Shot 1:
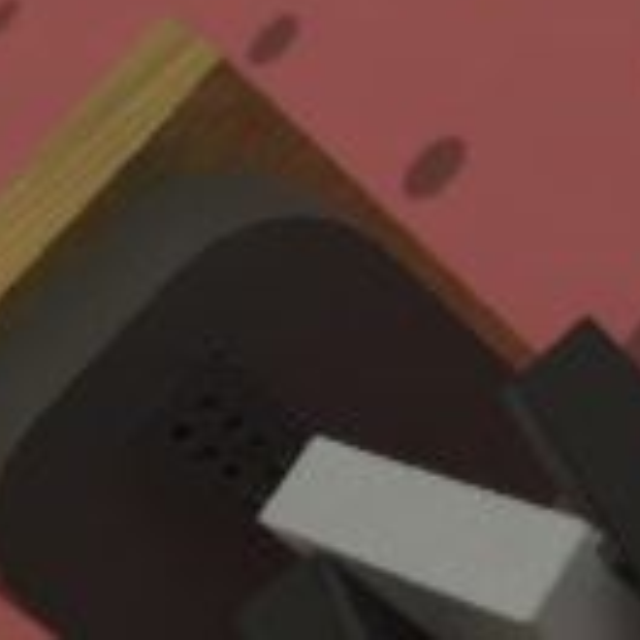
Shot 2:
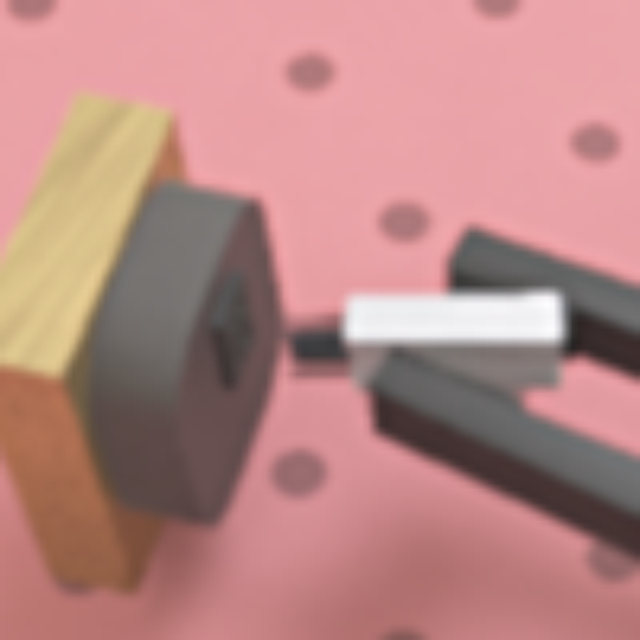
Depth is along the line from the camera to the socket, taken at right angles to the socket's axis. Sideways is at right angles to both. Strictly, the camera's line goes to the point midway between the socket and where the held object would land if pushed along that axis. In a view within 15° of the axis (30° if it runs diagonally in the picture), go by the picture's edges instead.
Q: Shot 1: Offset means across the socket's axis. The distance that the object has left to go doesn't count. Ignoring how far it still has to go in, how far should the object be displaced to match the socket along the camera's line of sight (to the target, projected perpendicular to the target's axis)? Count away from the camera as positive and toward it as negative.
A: -1 mm
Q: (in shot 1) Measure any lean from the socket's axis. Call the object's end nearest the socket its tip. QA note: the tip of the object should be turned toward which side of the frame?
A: Right
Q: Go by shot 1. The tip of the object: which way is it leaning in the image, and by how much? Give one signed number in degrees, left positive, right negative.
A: 14.9°
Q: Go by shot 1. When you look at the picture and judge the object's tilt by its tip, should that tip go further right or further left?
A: The tip should go further right.
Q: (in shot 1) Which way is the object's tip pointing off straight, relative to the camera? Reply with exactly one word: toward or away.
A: away
